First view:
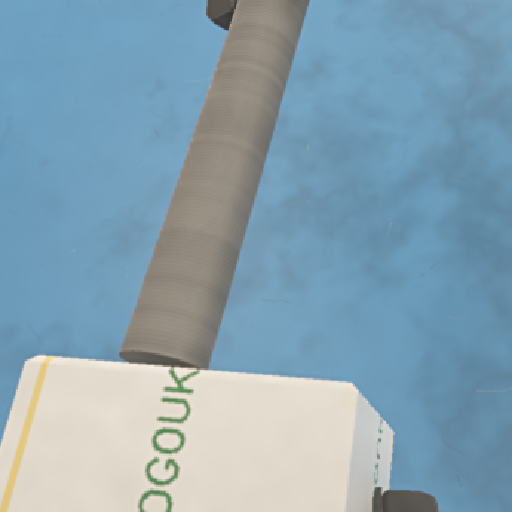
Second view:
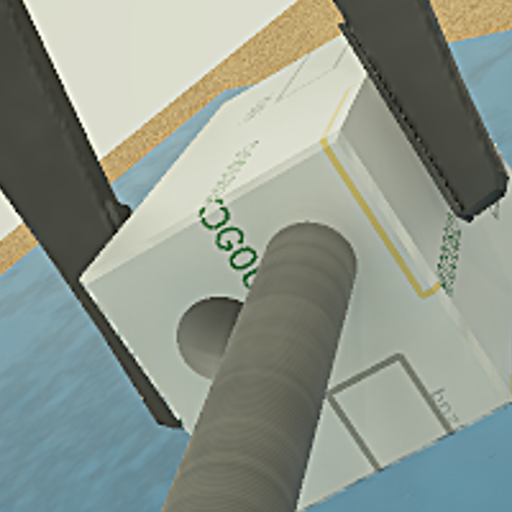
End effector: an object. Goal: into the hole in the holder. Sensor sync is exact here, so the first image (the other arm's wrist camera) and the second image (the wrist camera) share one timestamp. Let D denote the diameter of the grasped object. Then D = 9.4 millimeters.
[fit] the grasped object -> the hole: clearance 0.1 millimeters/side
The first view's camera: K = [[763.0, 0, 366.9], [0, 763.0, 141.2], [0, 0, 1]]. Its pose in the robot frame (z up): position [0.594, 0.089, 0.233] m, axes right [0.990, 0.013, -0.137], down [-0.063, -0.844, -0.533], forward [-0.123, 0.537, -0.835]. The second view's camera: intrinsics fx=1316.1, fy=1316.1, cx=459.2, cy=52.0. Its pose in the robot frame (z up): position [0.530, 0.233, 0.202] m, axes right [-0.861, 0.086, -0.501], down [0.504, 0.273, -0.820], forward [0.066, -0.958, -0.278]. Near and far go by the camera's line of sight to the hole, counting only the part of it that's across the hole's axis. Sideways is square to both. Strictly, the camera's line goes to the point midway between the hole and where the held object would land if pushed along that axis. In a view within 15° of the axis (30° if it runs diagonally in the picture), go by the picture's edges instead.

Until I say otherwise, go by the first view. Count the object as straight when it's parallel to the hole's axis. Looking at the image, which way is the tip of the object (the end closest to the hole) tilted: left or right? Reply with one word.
left

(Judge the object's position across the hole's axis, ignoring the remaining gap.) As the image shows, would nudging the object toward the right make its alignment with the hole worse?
No

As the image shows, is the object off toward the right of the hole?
No

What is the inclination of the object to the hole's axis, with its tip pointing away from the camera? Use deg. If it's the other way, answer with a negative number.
-4

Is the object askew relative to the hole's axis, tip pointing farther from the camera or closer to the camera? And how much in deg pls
closer, 4°

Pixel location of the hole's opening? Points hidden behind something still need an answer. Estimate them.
x=285, y=394

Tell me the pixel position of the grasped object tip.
x=162, y=364

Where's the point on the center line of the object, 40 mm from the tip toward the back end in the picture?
x=255, y=63

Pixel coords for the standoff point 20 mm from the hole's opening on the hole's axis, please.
x=311, y=216

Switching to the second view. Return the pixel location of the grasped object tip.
x=310, y=264

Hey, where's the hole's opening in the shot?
x=222, y=339

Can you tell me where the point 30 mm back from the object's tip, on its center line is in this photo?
x=248, y=455

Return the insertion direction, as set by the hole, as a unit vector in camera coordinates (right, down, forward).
[0.06, -0.24, 0.97]

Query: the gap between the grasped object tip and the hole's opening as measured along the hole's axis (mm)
1.5 mm

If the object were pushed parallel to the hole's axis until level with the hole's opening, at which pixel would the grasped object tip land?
x=312, y=258

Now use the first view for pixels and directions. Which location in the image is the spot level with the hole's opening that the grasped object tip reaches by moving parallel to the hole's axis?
x=159, y=379

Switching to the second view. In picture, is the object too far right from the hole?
Yes

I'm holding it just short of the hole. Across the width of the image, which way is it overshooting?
To the right.

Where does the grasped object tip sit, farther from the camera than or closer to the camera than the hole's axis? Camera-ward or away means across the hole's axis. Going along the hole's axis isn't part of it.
closer

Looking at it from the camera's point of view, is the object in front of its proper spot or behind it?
front
